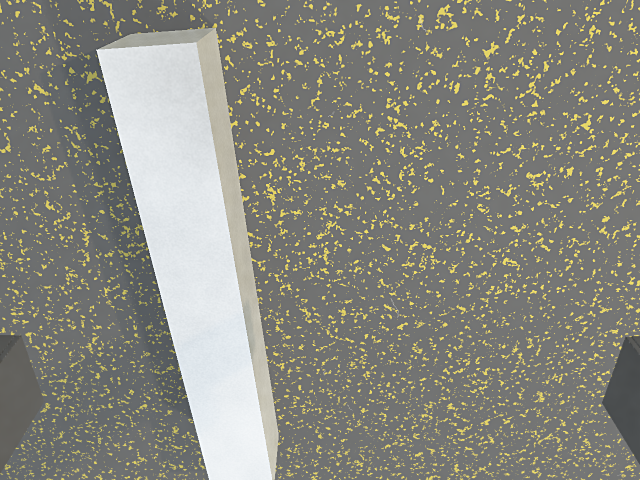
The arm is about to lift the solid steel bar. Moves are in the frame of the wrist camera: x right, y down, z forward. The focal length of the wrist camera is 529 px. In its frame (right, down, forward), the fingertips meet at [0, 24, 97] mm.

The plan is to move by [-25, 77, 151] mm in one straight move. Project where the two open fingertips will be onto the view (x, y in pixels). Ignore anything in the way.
[154, 454] and [380, 454]

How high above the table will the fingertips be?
8 mm

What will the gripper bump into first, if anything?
Nothing

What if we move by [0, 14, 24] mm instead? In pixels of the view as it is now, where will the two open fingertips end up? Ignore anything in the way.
[91, 405] and [553, 406]

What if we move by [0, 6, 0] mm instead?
[34, 402] and [612, 403]

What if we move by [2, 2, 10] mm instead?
[69, 364] and [593, 366]

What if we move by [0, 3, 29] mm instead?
[100, 349] and [544, 350]

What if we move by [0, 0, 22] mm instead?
[86, 345] and [559, 346]
